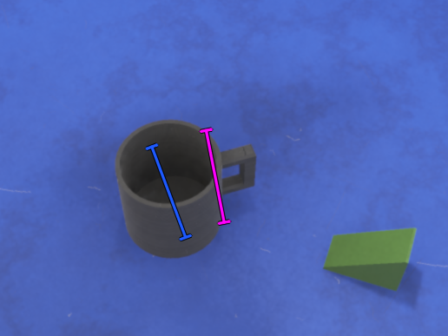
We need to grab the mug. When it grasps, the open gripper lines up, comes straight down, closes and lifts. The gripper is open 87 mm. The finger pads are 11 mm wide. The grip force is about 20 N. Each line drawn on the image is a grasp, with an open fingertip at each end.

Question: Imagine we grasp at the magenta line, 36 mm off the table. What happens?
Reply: It's held firmly, and lifts cleanly.
